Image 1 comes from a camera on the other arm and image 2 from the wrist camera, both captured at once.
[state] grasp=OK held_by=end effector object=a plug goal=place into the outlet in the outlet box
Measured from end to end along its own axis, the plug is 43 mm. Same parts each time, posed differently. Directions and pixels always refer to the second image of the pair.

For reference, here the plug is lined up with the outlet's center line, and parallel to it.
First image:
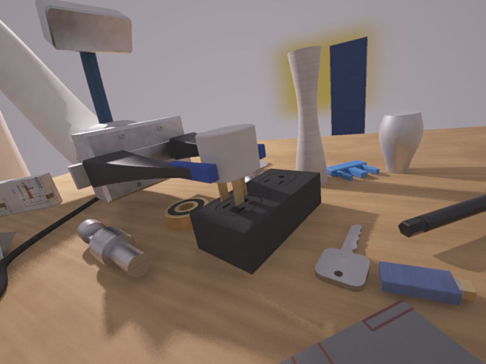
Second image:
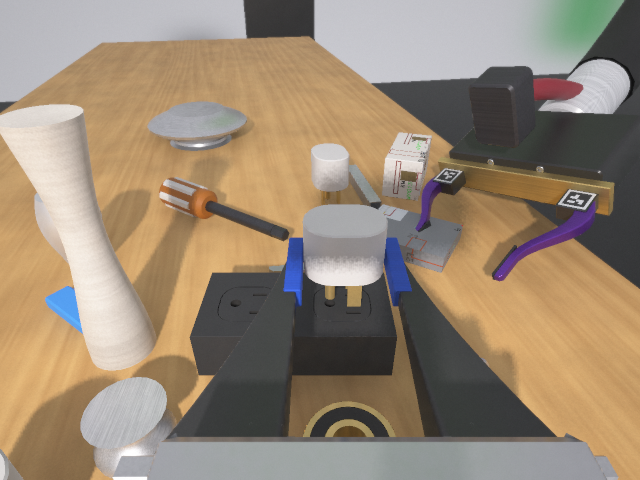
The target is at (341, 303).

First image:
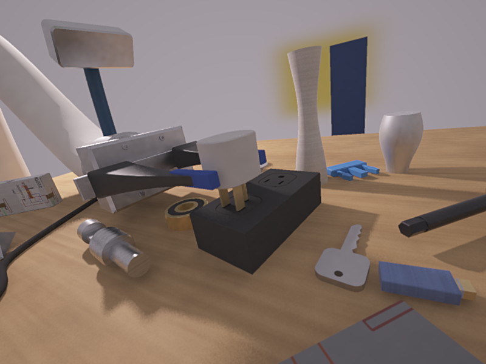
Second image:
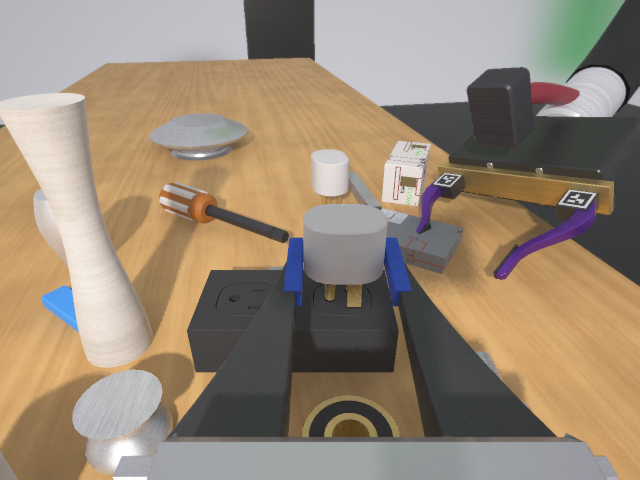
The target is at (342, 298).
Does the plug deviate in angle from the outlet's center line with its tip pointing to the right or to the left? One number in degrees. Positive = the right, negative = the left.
0
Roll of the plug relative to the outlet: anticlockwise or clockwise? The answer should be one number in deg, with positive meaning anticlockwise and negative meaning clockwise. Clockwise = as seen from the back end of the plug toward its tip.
0
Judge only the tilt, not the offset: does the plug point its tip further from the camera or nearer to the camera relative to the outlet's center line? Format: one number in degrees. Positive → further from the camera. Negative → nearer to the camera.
0
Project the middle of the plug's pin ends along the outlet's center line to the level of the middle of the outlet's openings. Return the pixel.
(342, 298)

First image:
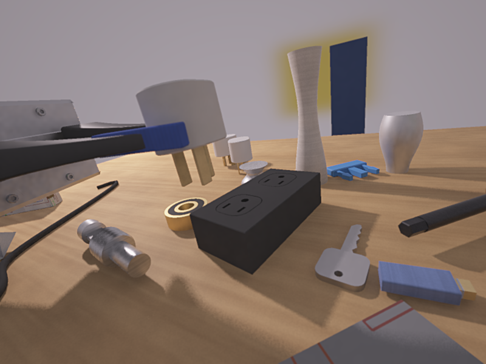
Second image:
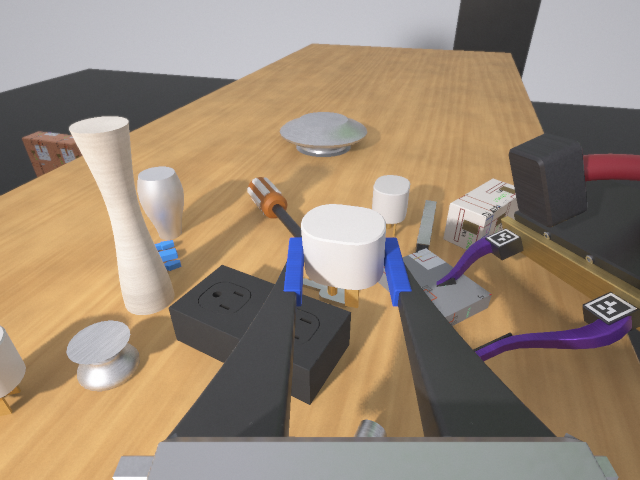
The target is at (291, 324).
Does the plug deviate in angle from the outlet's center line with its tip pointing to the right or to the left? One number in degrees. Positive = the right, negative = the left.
3
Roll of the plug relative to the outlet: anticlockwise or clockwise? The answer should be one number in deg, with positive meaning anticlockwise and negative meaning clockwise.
12
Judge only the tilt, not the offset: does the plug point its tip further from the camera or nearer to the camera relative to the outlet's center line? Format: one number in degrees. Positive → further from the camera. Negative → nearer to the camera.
5
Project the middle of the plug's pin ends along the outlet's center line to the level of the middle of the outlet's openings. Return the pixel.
(342, 335)

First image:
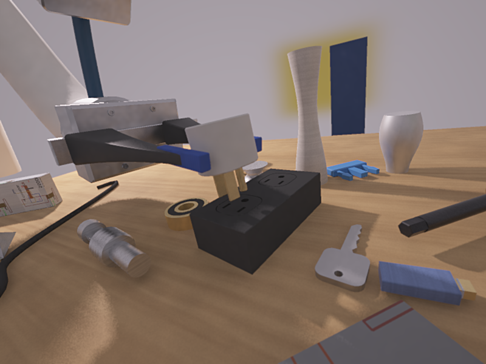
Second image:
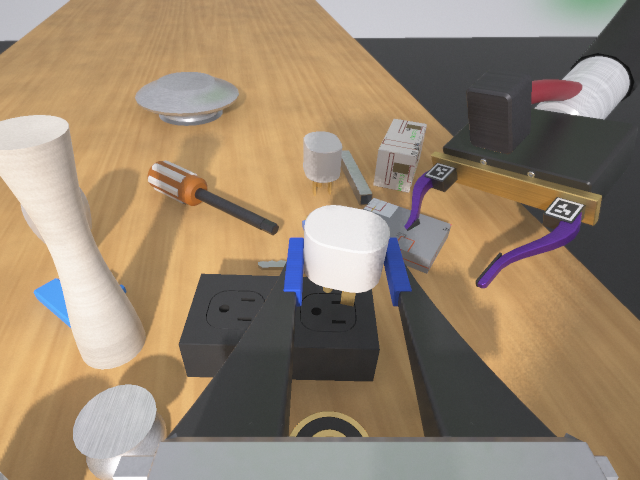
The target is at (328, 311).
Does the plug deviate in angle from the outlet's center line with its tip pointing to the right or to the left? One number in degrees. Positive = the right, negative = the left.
-1
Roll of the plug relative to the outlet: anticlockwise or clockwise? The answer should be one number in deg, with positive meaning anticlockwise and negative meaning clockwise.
-13
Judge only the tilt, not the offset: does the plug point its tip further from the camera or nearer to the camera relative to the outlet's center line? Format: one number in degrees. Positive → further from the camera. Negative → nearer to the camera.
5
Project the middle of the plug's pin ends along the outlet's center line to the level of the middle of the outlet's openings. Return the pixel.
(337, 305)

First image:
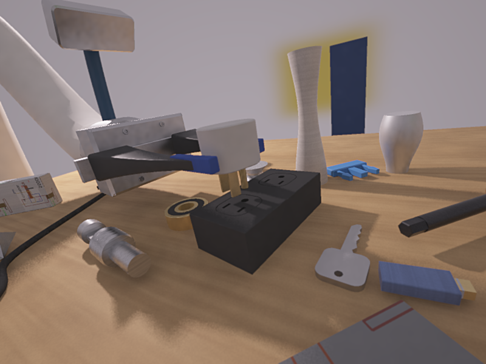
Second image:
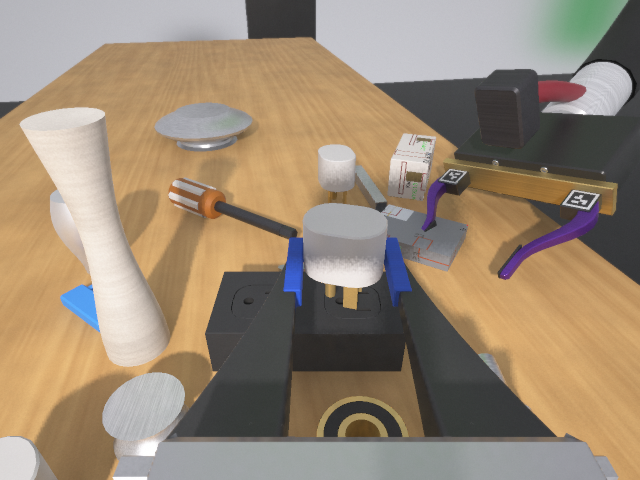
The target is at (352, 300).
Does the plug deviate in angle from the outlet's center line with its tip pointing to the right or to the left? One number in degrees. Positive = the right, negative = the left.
0
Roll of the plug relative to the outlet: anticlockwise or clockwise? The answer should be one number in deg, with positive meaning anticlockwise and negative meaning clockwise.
-15
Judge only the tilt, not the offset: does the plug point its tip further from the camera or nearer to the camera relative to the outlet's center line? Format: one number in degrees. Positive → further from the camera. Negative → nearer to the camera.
0
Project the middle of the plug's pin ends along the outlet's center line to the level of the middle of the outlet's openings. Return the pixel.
(341, 307)

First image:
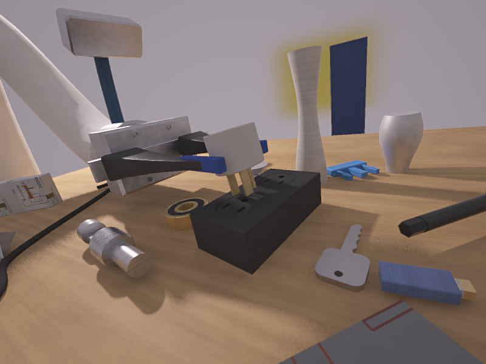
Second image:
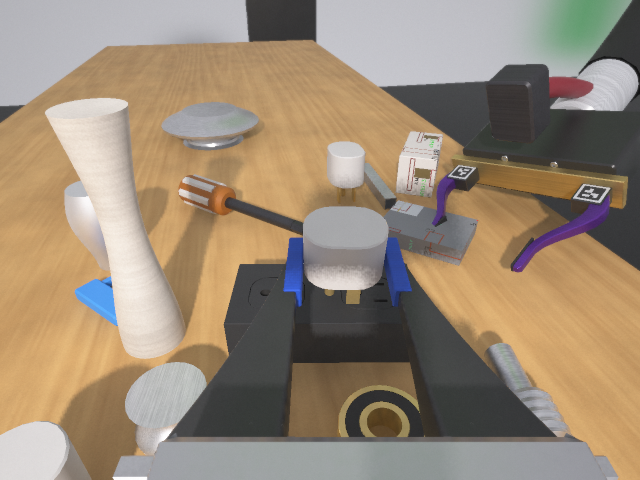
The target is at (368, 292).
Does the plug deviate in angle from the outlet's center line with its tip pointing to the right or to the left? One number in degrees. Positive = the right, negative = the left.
-1
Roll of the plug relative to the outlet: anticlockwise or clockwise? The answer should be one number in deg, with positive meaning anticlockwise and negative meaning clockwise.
-1
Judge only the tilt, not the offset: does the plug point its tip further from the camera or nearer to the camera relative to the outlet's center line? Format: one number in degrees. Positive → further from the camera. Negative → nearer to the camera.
10
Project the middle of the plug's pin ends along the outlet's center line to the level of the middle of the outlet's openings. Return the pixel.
(341, 296)
